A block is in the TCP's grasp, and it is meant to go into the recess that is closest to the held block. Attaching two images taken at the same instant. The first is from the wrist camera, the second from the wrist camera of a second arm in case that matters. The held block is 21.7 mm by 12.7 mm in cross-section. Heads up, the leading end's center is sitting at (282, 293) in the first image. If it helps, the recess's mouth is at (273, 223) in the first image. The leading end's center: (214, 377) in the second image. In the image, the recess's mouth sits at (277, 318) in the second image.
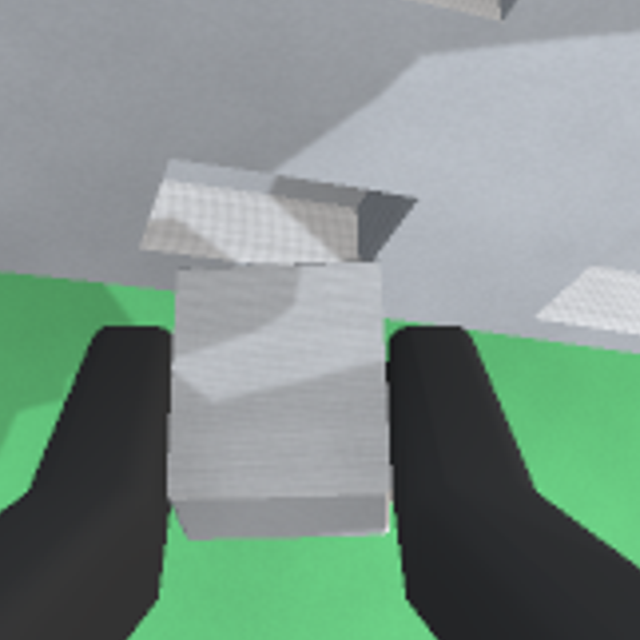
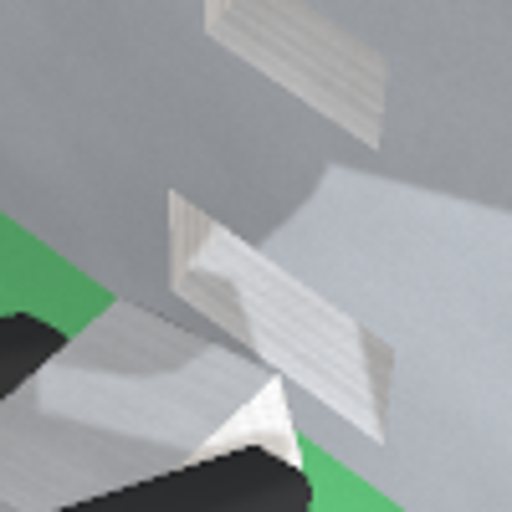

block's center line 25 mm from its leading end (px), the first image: (282, 502)
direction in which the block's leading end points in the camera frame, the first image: [0.00, -0.89, 0.45]
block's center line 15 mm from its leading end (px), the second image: (111, 471)
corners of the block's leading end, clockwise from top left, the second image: (129, 299), (278, 372), (301, 457), (154, 381)
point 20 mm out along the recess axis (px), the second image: (149, 451)
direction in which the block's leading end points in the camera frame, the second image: [0.68, -0.59, 0.45]
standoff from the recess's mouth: 10.4 mm
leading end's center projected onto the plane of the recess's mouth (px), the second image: (280, 309)
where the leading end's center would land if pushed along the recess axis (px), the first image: (281, 214)
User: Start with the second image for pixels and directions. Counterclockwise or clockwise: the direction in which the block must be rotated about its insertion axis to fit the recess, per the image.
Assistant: clockwise
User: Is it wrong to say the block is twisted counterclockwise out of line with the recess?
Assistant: No
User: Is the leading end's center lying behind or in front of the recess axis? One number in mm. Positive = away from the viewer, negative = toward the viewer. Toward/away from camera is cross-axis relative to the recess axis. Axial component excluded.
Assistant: -2.2
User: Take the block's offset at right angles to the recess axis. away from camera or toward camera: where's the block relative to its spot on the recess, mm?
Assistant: toward camera, 2.2 mm
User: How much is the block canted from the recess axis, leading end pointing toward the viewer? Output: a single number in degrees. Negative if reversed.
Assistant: -3.6
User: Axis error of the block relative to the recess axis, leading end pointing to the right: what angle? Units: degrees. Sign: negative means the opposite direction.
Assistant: 3.1
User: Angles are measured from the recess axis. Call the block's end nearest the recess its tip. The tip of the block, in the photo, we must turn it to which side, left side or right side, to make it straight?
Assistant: left
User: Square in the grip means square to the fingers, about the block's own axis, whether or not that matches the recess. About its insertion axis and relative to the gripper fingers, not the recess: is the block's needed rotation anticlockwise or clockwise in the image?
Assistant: clockwise
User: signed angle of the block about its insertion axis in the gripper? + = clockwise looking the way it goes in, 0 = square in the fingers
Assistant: -4.3°
